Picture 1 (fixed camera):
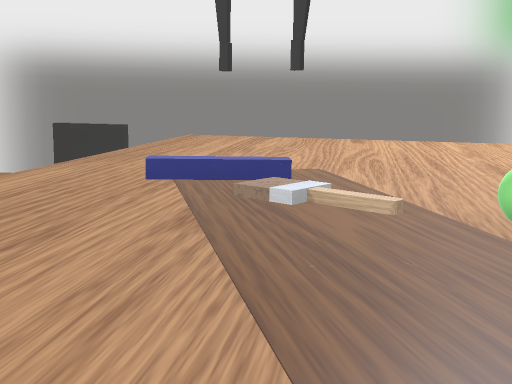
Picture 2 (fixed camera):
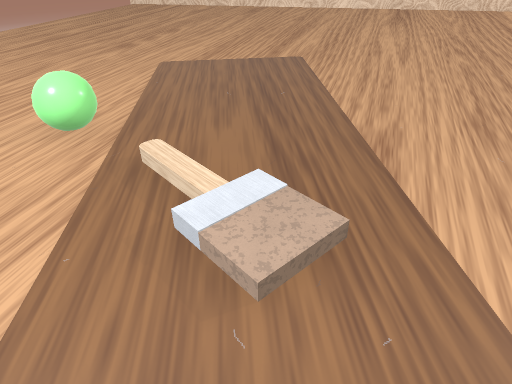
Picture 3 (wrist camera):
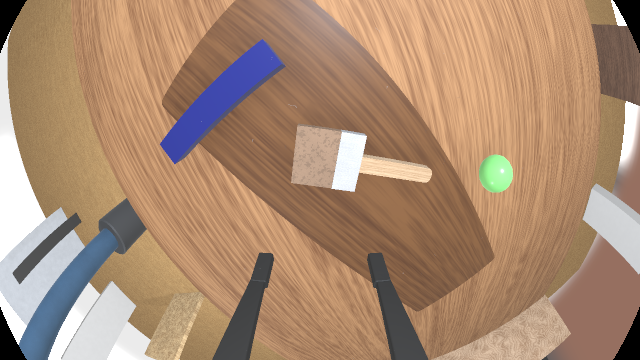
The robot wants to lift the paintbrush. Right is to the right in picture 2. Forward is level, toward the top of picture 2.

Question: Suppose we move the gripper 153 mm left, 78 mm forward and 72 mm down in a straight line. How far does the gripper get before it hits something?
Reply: All the way
